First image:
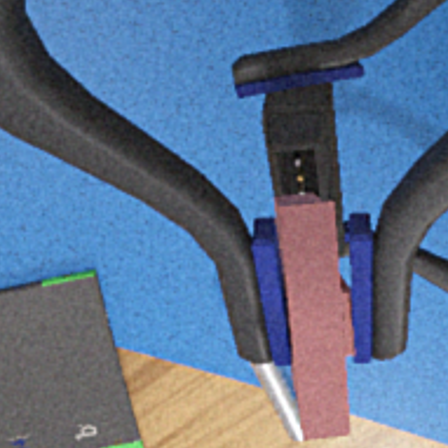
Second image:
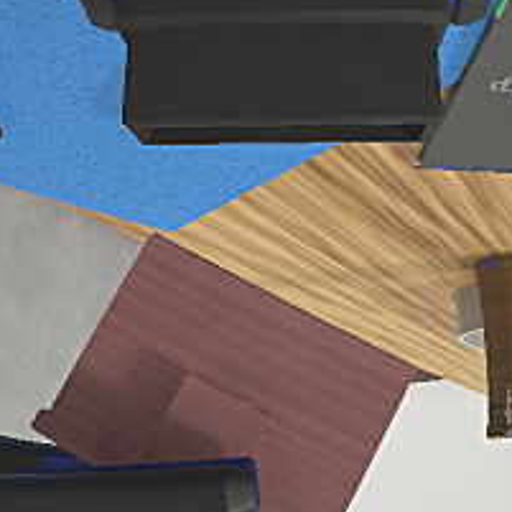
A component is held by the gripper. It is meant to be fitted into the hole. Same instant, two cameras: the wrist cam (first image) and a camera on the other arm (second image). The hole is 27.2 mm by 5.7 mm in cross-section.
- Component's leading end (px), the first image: (301, 287)
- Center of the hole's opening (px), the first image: (304, 222)
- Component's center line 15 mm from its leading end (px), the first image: (311, 313)
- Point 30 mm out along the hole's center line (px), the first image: (299, 355)
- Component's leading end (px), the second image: (282, 304)
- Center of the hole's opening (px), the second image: (282, 133)
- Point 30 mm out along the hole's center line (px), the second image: (283, 449)
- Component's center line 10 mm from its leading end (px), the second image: (231, 398)
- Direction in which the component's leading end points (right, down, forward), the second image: [0.46, -0.82, 0.33]
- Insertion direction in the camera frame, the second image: [-0.01, -0.98, 0.22]
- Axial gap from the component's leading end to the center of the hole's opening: 16 mm
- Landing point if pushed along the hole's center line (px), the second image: (282, 133)
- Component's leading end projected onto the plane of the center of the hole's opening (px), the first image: (304, 222)

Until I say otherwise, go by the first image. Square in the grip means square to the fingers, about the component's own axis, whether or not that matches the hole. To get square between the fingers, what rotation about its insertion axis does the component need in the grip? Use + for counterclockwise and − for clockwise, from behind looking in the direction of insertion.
-2°

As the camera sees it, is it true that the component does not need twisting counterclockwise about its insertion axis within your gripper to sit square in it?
Yes

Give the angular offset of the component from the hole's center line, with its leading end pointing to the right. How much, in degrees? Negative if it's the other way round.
-5

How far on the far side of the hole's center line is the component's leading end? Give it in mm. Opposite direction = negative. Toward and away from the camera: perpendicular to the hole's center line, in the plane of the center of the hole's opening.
0

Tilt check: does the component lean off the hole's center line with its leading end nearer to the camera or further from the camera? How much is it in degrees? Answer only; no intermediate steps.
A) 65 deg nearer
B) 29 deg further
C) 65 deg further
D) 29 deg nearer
B

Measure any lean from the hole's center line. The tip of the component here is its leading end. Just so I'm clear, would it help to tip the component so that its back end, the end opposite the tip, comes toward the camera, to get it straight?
No
